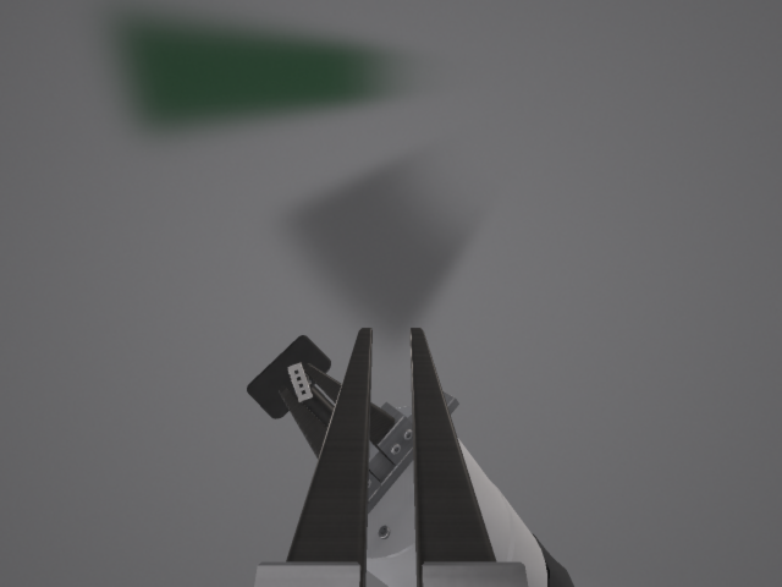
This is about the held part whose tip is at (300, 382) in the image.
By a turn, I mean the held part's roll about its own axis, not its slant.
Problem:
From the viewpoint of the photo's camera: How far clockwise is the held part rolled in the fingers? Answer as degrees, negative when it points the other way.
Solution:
24
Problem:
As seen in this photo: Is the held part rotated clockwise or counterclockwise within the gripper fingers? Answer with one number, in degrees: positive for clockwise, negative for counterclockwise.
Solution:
24
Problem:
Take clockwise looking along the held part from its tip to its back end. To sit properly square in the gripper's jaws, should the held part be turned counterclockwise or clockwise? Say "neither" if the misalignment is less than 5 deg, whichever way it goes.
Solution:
counterclockwise
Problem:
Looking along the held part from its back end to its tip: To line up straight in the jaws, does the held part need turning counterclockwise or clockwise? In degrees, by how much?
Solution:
clockwise, 24 deg
